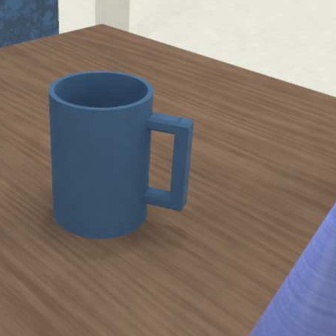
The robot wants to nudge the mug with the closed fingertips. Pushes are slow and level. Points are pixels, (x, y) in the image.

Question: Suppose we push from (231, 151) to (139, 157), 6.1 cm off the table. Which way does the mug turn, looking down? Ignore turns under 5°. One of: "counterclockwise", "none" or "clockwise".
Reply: clockwise
